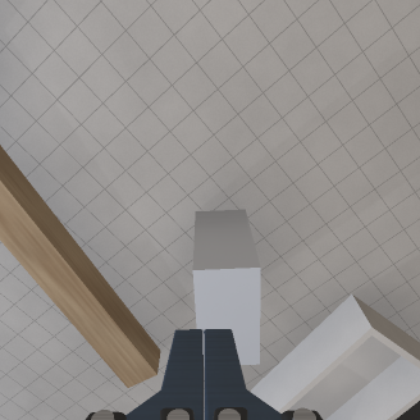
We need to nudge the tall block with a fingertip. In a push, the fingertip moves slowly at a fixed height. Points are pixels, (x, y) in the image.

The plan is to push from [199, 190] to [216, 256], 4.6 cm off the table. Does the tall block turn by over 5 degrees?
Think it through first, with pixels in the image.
In the image, it goes mostly down.
The center of mass is at [224, 280]. Projected to the push's height, it's at [225, 293].
The push's line passes through the center of mass.
Pushing down, through the center of mass, slides it with almost no turn.
Answer: No
